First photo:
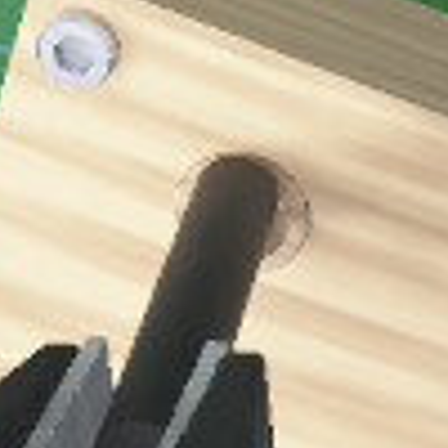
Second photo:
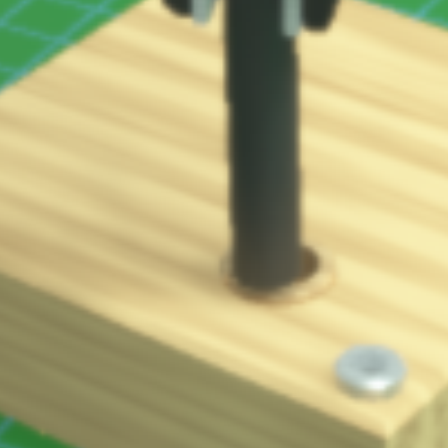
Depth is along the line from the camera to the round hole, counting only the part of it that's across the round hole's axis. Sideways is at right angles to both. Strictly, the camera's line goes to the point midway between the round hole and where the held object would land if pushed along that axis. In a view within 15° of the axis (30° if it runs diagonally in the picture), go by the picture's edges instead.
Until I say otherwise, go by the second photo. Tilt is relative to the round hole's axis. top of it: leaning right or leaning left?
left
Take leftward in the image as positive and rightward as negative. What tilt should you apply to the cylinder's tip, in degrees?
2°
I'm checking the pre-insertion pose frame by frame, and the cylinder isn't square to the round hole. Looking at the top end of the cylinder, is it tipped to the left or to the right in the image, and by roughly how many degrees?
To the left, about 2°
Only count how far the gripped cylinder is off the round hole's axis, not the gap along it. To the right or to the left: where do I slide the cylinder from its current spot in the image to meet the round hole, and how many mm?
To the right, 1.1 mm
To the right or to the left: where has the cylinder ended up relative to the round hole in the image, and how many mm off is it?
To the left, 1.1 mm
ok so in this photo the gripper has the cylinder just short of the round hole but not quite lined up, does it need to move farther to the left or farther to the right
farther to the right
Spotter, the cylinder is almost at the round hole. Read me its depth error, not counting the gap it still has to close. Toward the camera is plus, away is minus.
+3.2 mm
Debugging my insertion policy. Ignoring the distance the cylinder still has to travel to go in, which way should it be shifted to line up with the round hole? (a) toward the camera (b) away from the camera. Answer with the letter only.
b
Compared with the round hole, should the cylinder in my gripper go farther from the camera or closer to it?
It should go farther from the camera.
